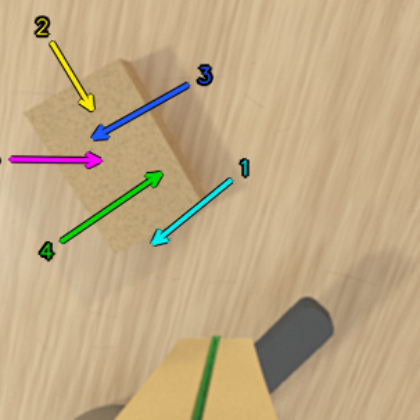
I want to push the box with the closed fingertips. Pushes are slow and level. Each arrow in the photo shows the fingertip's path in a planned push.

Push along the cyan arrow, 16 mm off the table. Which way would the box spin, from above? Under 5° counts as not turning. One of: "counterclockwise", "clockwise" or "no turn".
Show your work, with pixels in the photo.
The push goes from (230, 180) to (154, 242).
In the photo, it goes mostly left.
The center of mass is at (122, 159).
The push's line passes below the center of mass.
Pushing left, below the center of mass, turns it clockwise.
Answer: clockwise
